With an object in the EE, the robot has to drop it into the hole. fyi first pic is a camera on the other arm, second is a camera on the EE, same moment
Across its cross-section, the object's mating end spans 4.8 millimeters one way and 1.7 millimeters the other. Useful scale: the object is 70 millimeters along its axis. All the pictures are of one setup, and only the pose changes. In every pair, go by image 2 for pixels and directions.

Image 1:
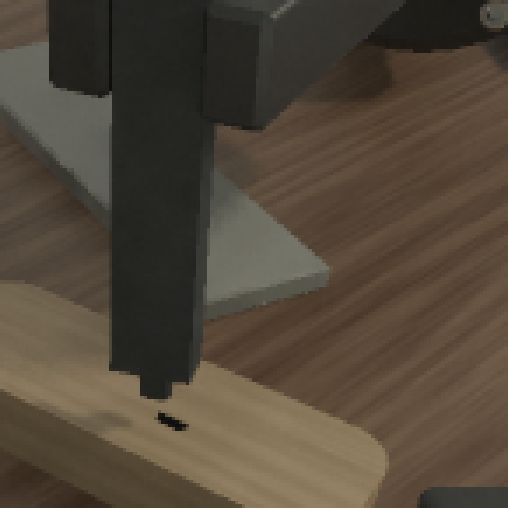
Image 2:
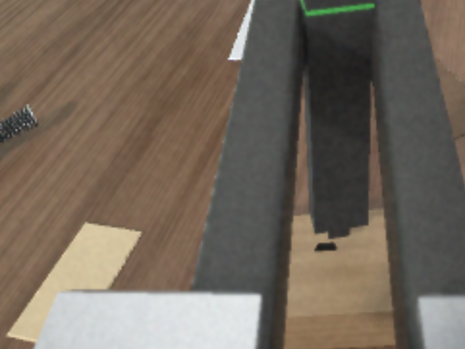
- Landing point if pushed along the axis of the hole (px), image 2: (340, 244)

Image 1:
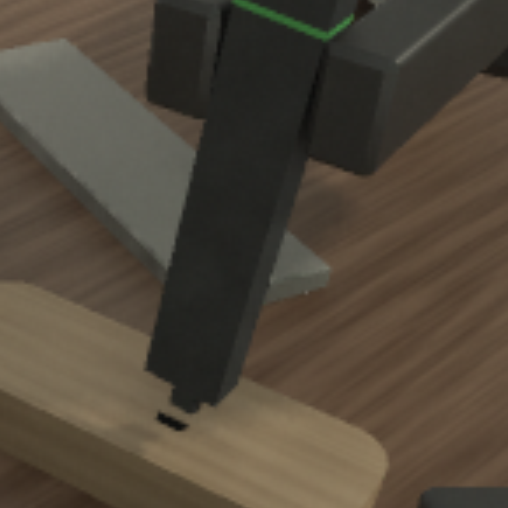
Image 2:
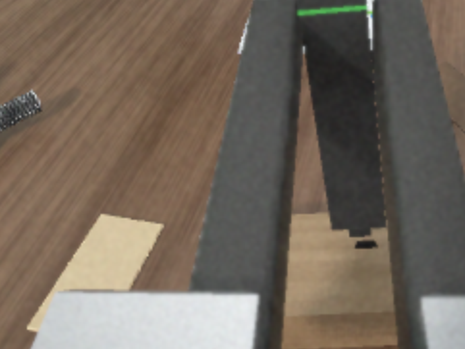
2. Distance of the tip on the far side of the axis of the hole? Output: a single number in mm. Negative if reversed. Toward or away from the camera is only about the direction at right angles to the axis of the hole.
-0.1
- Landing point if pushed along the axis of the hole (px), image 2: (360, 244)
